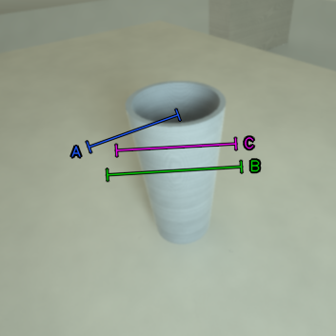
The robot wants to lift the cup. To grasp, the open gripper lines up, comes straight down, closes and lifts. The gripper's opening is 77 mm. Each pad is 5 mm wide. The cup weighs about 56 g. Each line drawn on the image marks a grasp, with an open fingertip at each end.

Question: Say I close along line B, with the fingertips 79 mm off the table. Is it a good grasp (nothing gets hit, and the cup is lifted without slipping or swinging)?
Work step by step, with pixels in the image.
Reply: Open fingertips: [107, 174] and [241, 166]
Way in: clear.
The fingers overlap it by 29 mm from their tips.
They meet a corner or a slope.
That's too steep for friction to hold.
Answer: No
